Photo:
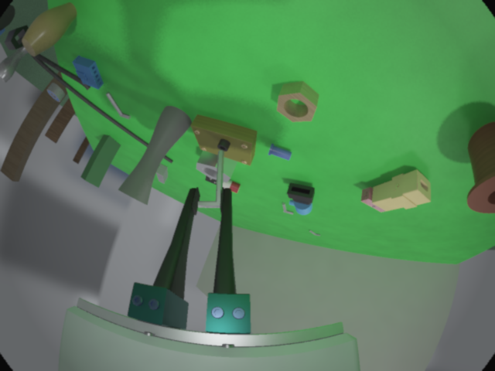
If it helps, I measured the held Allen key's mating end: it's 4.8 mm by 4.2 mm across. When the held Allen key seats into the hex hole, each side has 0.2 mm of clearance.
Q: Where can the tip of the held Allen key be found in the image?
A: (221, 151)
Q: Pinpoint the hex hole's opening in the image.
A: (222, 148)
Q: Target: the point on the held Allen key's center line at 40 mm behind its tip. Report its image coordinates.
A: (218, 203)
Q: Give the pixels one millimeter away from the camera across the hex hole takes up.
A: 0.5
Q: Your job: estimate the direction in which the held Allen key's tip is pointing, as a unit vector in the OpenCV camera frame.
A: [-0.01, -0.95, 0.30]
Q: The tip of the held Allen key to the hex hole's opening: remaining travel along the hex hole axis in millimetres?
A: 3.0 mm
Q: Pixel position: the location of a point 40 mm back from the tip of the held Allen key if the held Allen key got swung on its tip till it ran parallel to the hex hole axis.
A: (199, 199)
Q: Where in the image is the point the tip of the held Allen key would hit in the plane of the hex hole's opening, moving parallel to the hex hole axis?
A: (222, 148)
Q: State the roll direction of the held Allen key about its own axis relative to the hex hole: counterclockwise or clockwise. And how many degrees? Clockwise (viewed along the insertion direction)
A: Hard to tell from this view: probably between 34 deg clockwise and 40 deg counterclockwise. A closer look or another angle would help.
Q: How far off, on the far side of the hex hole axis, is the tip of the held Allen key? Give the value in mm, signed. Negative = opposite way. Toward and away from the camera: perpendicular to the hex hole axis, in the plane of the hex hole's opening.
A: -0.3
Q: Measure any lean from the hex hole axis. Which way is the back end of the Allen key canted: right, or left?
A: It's canted right.
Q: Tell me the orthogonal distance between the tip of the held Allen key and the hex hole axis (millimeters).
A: 0.4 mm
